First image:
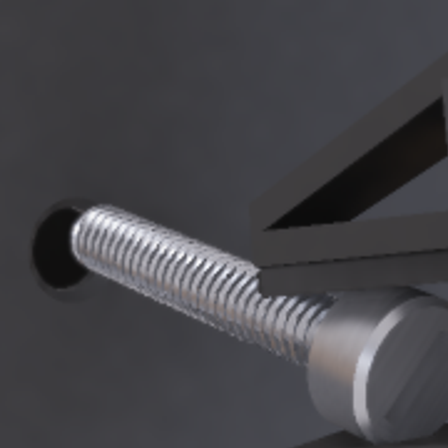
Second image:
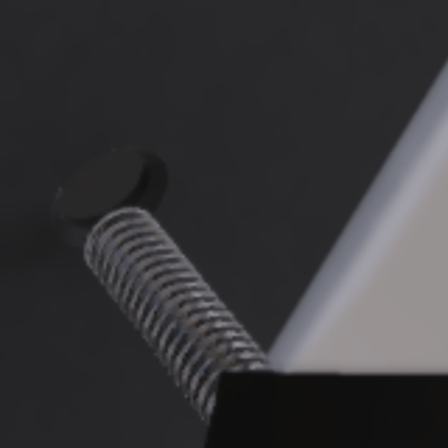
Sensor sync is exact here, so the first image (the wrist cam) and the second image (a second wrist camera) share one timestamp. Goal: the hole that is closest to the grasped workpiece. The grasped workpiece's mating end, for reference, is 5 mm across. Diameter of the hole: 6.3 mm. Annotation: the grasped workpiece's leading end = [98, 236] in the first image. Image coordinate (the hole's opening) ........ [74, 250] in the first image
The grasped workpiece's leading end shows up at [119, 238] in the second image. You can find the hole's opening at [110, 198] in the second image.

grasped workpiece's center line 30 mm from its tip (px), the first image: [366, 353]
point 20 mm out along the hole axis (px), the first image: [238, 275]
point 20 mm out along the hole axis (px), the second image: [268, 429]
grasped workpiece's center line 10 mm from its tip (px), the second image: [191, 331]
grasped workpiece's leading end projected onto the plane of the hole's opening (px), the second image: [103, 215]
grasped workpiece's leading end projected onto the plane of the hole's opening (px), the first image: [81, 233]
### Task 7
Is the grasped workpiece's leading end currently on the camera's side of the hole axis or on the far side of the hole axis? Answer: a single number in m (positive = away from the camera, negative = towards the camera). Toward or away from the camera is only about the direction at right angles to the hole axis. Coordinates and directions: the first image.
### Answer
0.000
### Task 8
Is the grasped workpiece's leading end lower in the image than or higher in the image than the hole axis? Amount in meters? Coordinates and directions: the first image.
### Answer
higher, 0.001 m
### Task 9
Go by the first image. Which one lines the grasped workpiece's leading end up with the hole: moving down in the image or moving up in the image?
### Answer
down
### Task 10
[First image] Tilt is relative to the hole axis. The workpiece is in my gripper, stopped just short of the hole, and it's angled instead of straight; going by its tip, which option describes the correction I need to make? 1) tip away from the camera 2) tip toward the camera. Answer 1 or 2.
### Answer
1
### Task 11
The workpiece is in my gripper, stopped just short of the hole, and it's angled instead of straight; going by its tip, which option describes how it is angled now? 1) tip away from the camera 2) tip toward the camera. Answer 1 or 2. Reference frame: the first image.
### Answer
2
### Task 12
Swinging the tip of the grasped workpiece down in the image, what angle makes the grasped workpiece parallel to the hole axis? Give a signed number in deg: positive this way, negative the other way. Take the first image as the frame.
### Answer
9
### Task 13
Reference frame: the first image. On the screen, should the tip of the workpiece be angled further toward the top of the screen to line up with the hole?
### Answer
No
